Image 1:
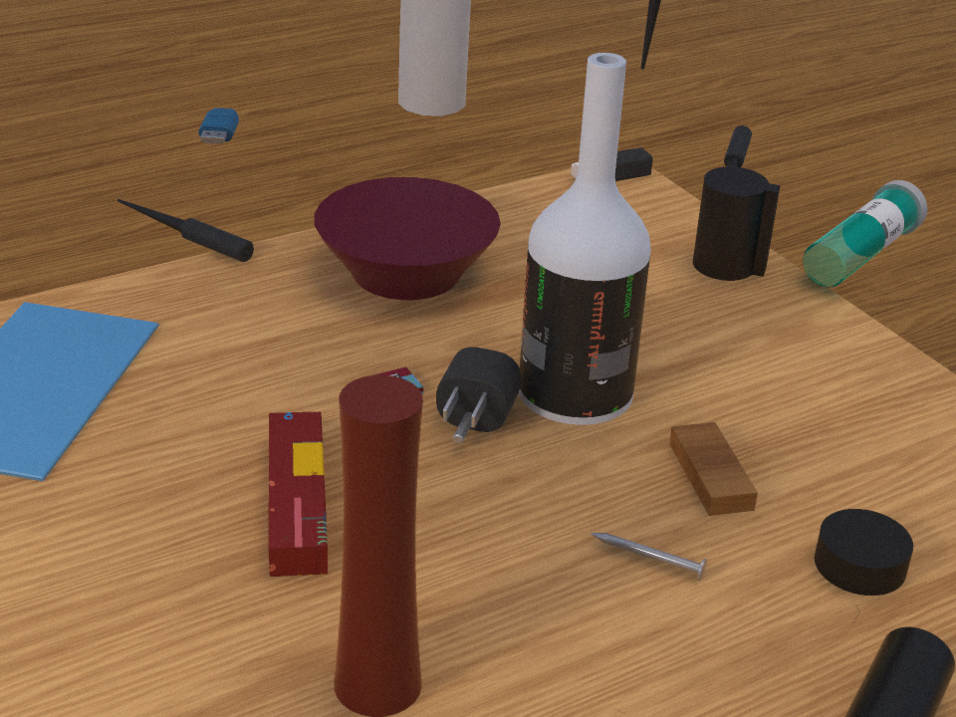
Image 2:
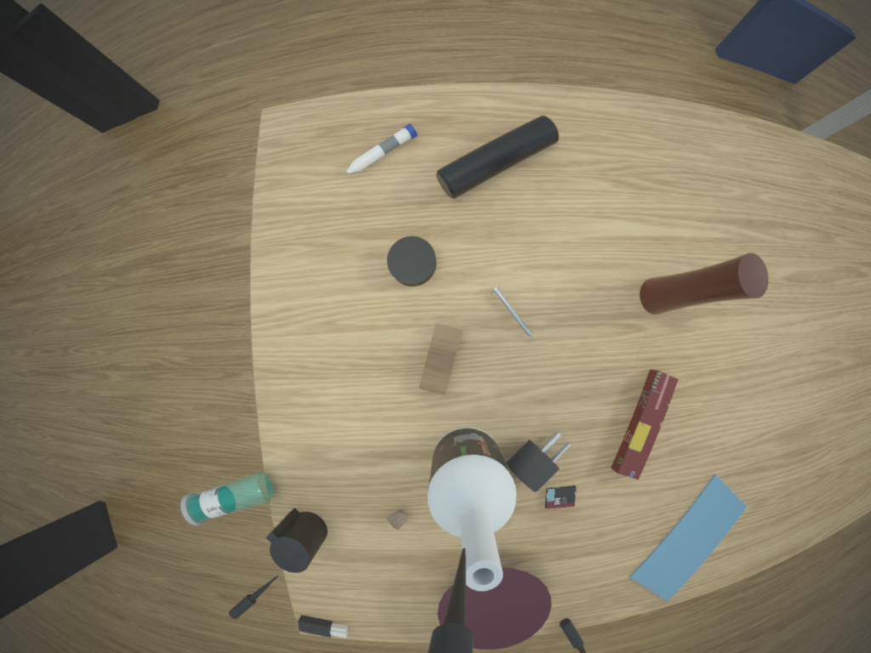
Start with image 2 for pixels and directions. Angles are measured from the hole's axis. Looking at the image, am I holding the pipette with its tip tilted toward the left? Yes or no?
No
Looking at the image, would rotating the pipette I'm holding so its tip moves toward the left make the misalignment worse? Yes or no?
No
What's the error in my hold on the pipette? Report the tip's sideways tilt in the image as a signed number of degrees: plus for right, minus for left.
5°
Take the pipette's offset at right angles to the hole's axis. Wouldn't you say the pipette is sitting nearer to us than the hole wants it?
Yes
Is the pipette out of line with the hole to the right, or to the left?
left
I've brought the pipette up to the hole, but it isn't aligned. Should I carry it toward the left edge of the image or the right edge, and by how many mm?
The right edge, 6.4 mm
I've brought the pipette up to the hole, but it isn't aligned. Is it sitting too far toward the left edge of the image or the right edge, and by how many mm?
The left edge, 6.4 mm
